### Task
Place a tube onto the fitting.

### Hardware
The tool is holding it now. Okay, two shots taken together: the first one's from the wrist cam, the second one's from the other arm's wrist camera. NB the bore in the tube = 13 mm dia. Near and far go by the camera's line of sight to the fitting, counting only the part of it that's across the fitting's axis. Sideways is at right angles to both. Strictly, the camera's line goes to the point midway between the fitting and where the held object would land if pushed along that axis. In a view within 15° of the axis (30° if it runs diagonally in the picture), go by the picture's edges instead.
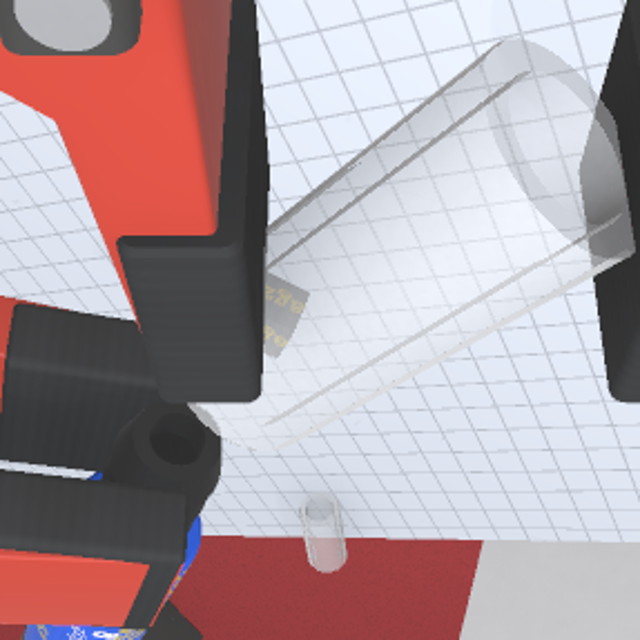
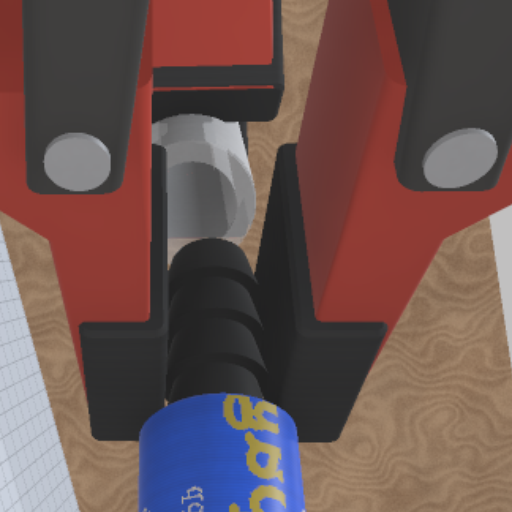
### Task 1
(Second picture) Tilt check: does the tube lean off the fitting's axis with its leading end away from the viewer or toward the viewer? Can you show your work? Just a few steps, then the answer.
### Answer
Leading end at (190, 207)
30 mm back along its center line: (185, 138)
If it were straight, that would be at (186, 76)
The difference has a component of 54.6 px away from the viewer
At about 5.33 px/mm, that's 54.6 / 5.33 = 10.2 mm
Its back end leans asin(10.2 / 30) = 20° that way, so its leading end points toward the viewer
Answer: Toward
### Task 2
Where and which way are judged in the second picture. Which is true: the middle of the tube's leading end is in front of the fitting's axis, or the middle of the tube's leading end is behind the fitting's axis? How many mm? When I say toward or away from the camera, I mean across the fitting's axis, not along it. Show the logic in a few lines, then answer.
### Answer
The second picture: leading end at (190, 207), fitting at (208, 266)
The first picture: leading end at (244, 365), fitting at (178, 438)
Let g be the gap along the axis, d the offset away from the second picture's camera, and s the offset to the right in the second picture
s ≈ -2.1 mm
In the second picture it looks 8.3 mm out along the axis: 0.72 g - 0.69 d - 0.01 s = 8.3
In the first picture it looks 2.6 mm across the axis (right is positive): 0.97 d + 0.25 s = 2.6
Solving: g = 14.6 mm, d = 3.2 mm
Answer: Behind, 3.2 mm
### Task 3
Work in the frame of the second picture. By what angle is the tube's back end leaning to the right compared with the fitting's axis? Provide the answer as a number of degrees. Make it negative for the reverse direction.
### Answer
-1
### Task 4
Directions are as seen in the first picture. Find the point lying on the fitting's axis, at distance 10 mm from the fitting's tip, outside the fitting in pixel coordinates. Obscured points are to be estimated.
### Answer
(199, 396)
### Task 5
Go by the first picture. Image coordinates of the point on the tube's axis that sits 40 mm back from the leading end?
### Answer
(552, 158)
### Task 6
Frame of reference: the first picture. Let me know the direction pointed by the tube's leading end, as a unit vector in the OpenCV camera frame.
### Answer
[-0.64, 0.36, 0.68]
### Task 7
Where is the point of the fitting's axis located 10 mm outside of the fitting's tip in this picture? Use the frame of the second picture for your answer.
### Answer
(206, 211)
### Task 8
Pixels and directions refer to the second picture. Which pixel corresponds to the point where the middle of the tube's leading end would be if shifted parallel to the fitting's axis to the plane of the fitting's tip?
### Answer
(193, 284)
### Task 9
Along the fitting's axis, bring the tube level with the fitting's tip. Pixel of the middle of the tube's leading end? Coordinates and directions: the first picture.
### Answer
(209, 428)
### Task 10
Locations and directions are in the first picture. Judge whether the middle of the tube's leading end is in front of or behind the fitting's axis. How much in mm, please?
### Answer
Behind, 2.9 mm
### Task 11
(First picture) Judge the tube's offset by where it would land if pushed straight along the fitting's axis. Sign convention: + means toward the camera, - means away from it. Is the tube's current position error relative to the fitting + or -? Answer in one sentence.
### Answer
The error is -.
